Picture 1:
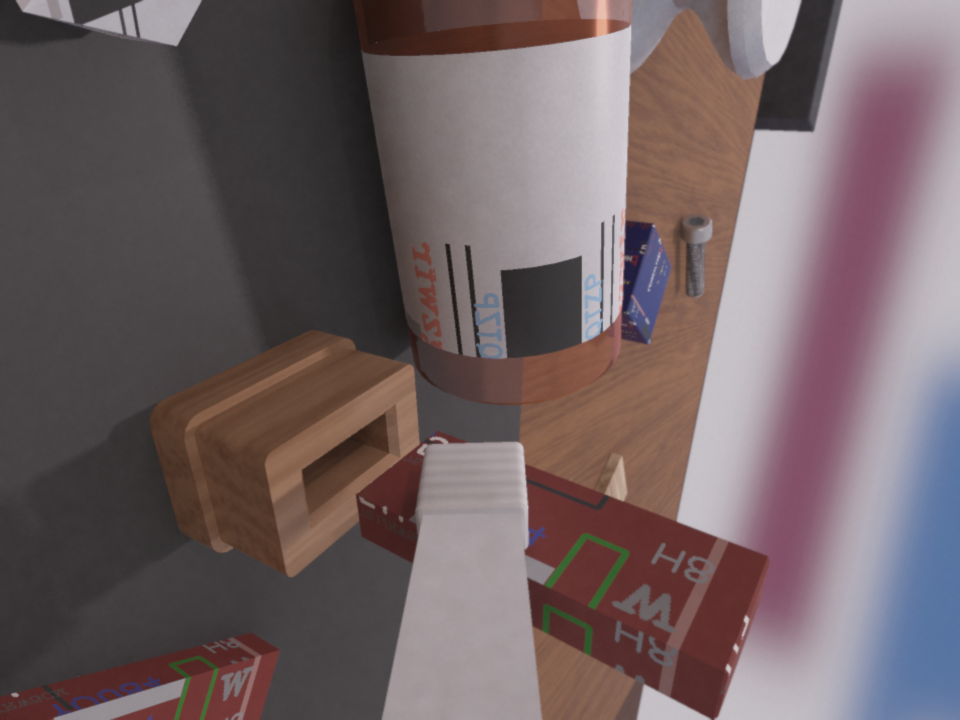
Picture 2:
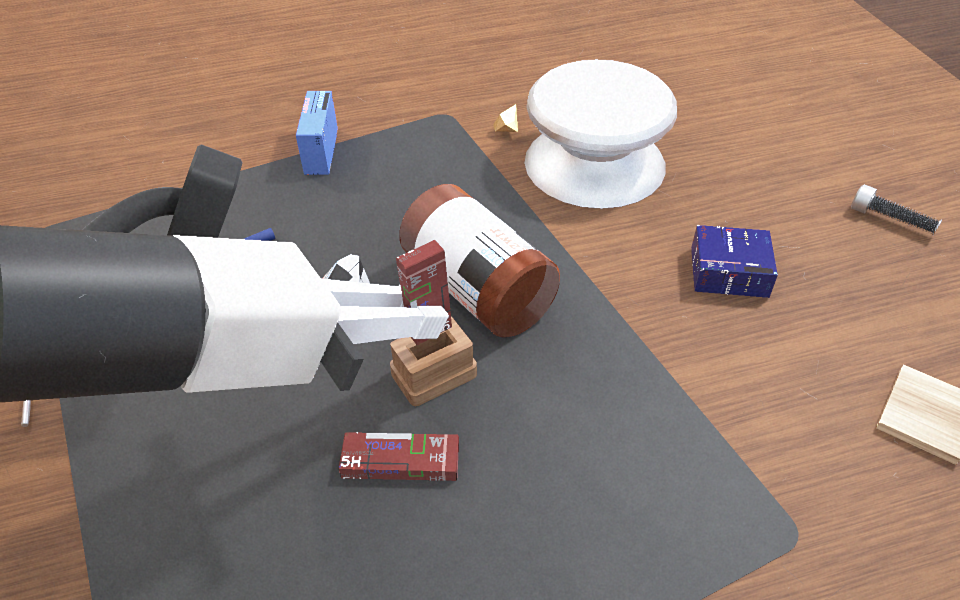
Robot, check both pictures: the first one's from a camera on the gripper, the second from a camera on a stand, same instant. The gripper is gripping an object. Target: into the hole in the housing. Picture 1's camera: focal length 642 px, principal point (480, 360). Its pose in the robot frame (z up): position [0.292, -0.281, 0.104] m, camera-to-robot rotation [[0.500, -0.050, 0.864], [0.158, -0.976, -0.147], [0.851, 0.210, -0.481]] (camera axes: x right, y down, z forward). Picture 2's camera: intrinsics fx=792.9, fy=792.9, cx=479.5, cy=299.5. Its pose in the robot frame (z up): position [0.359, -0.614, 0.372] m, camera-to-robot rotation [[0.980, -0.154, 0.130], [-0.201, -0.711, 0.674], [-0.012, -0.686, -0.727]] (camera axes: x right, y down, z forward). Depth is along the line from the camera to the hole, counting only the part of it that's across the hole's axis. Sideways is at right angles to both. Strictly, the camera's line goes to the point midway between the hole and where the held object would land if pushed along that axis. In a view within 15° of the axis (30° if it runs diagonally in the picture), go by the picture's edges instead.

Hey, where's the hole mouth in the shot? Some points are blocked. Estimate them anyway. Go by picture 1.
(355, 463)
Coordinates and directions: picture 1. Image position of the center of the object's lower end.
(399, 480)
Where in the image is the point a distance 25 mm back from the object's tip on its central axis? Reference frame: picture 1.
(514, 531)
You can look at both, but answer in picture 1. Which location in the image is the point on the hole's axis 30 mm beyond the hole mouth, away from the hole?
(488, 513)
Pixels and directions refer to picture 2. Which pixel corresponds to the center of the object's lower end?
(430, 331)
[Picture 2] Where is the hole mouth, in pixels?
(431, 343)
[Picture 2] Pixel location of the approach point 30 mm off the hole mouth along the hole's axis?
(428, 307)
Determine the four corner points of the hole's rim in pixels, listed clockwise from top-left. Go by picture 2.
(409, 346), (445, 329), (453, 341), (417, 358)
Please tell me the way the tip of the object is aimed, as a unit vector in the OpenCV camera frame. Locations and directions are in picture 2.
[0.03, 0.66, 0.75]
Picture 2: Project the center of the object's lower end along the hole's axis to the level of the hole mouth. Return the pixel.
(431, 343)
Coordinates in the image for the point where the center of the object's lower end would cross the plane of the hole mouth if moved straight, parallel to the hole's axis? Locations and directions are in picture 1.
(355, 463)
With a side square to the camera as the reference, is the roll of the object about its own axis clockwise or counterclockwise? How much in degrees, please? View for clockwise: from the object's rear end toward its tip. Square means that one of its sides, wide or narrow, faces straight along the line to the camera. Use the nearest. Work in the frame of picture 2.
25.1° counterclockwise
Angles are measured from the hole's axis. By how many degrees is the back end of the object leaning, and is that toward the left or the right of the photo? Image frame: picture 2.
1.6°, toward the left.
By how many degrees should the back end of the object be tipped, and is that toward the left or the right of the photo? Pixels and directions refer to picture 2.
1.6°, toward the right.
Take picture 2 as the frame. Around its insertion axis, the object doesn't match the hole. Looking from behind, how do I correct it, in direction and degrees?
Clockwise by 1.7°
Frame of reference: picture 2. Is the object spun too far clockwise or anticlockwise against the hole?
anticlockwise
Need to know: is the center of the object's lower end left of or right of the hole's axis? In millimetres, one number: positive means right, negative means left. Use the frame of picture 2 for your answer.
0.0
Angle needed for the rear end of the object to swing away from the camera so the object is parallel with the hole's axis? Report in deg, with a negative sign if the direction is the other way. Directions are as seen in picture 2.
+2.2
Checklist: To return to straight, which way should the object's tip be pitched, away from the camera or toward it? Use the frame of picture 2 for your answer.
The tip should be pitched 2.2° toward the camera.
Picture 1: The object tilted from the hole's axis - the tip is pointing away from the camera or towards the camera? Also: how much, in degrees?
0.8° away
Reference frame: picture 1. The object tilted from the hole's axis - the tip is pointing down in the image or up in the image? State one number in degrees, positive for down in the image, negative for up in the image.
-2.6
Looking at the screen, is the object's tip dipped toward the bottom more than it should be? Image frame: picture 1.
No
